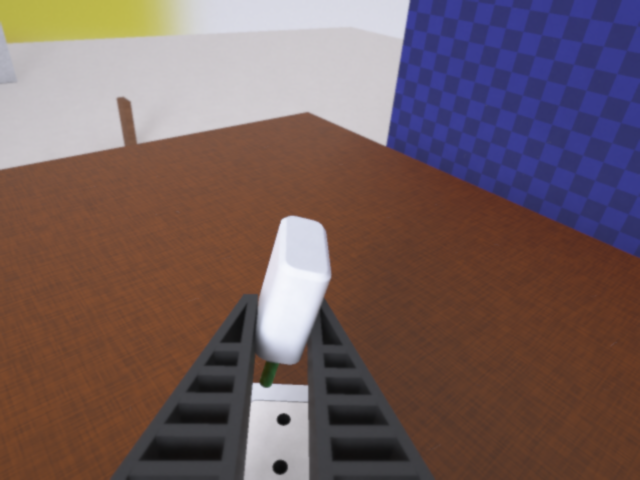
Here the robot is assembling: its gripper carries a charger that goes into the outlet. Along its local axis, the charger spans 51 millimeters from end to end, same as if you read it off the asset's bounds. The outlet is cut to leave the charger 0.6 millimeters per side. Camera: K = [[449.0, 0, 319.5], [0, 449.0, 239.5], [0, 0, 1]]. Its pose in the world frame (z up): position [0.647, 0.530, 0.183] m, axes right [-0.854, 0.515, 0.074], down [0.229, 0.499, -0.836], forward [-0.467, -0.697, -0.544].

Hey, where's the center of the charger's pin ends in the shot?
[266, 362]

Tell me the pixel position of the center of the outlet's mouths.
[282, 442]

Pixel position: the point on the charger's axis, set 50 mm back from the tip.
[305, 244]

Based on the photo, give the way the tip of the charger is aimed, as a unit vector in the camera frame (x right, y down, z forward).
[-0.28, 0.83, 0.48]

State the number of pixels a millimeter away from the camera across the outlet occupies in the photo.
2.5

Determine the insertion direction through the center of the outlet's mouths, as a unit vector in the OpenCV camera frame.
[-0.07, 0.84, 0.54]

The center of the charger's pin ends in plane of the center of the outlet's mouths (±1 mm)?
no

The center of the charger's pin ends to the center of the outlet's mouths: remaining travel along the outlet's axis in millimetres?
30.9 mm

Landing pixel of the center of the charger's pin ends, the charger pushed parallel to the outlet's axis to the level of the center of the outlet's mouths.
[266, 417]

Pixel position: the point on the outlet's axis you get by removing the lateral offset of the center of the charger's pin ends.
[284, 387]

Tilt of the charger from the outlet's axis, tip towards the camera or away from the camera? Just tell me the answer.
towards

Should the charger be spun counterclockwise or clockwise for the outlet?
Clockwise

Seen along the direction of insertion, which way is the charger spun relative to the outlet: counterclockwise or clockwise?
It's spun counterclockwise.

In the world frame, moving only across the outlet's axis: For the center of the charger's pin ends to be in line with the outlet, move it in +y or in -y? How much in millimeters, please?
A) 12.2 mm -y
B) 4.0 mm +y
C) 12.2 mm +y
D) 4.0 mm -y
C

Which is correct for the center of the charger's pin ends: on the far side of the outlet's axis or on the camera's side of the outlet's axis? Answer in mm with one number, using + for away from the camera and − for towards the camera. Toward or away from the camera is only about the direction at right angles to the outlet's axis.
10.5

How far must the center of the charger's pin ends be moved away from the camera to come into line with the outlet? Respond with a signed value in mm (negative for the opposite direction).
-10.5

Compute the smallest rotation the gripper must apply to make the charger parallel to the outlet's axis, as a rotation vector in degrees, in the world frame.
[4, 12, 0]

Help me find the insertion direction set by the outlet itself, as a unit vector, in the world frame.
[0.00, 0.00, -1.00]
